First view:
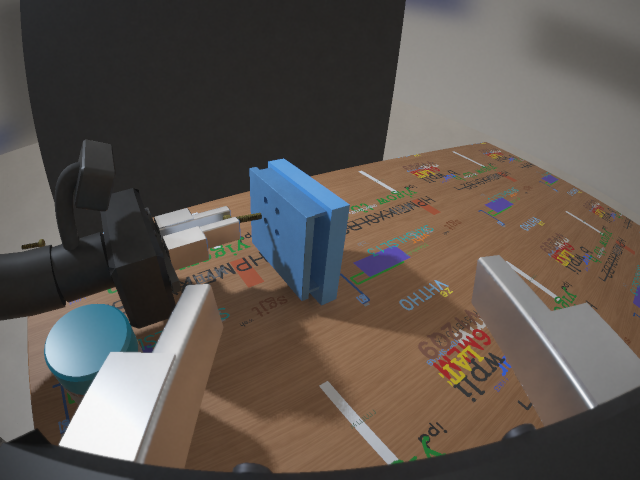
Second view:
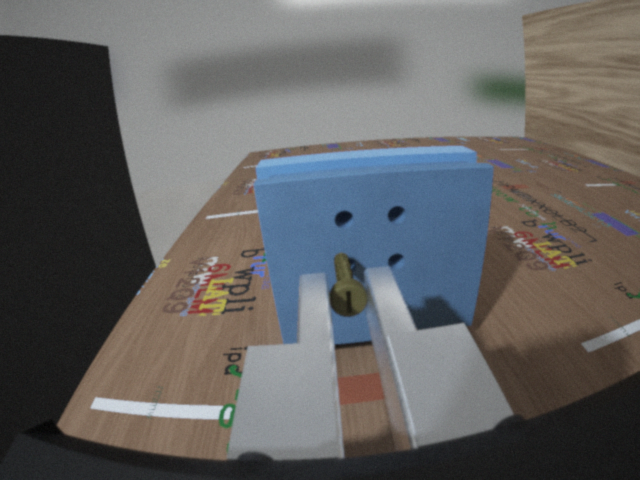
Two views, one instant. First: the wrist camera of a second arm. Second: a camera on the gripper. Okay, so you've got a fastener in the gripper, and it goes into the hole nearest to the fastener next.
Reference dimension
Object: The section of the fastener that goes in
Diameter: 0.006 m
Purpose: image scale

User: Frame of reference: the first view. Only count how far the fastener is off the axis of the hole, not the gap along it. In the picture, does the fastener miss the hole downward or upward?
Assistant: It misses upward in the picture.
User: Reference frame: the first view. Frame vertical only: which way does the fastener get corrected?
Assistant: Toward the bottom
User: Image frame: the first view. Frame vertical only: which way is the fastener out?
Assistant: Toward the top
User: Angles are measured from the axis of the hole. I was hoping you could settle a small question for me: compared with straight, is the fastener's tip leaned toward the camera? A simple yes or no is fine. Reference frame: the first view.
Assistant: No
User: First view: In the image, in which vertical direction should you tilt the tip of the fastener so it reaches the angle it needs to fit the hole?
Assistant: Up
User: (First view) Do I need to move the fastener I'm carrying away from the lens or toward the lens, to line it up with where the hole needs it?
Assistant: I need to move it away from the lens.
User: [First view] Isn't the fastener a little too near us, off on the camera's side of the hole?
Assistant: Yes
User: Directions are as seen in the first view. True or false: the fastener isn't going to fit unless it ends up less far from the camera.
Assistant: False
